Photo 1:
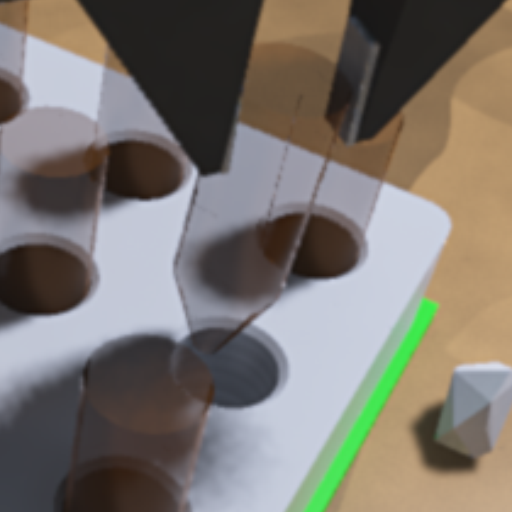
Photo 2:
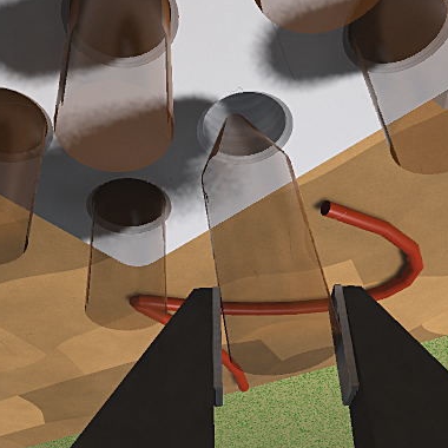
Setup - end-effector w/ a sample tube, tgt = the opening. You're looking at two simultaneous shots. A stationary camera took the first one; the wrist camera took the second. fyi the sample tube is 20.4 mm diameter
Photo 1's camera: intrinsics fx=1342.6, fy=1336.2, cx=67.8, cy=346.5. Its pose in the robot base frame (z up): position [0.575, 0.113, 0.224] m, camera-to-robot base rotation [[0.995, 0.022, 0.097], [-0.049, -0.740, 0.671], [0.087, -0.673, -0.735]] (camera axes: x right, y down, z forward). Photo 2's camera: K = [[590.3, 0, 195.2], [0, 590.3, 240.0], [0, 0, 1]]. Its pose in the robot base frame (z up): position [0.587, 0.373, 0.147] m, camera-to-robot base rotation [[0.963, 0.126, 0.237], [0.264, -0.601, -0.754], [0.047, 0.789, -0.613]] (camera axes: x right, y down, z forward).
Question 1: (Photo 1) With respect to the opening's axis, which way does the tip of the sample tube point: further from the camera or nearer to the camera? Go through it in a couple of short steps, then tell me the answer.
If it were straight, the sample tube would be seen about 44° from end-on
It's seen about 46° from end-on
Its tail end leans 46 - 44 = 2° further from the camera, so its tip points nearer to the camera
So: Nearer

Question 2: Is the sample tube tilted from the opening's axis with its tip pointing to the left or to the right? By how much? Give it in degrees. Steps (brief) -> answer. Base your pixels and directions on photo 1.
Tip at (206, 344)
50 mm back along its center line: (271, 137)
If it were straight, that would be at (255, 140)
The difference has a component of 14.4 px to the right
At about 6.09 px/mm, that's 14.4 / 6.09 = 2.4 mm
Its tail end leans asin(2.4 / 50) = 3° that way, so its tip points to the left
So: 3 degrees left

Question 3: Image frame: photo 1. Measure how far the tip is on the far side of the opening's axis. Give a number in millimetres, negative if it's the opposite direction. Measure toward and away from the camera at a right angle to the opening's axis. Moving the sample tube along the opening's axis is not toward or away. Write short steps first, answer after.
Photo 1: tip at (206, 344), opening at (226, 361)
Photo 2: tip at (234, 121), opening at (244, 129)
Let g be the gap along the axis, d the offset away from photo 1's camera, and s the offset to the right in photo 1
s ≈ -4.6 mm
In photo 1 it looks 2.2 mm out along the axis: 0.69 g + 0.73 d + 0.01 s = 2.2
In photo 2 it looks -2.3 mm out along the axis: 0.67 g - 0.54 d + 0.5 s = -2.3
Solving: g = 1.4 mm, d = 1.7 mm
So: 1.7
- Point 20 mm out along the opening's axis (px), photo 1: (246, 288)
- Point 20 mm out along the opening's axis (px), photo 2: (253, 188)
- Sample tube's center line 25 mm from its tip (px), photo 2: (251, 197)
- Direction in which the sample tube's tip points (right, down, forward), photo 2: [-0.11, -0.78, 0.62]
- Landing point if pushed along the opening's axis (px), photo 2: (233, 117)
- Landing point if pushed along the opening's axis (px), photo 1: (204, 349)

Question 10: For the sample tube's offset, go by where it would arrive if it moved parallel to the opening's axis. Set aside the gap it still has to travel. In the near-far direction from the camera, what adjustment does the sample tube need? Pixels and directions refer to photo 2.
Move it farther from the camera.

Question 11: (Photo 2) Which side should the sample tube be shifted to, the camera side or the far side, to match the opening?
The far side, 4.4 mm.
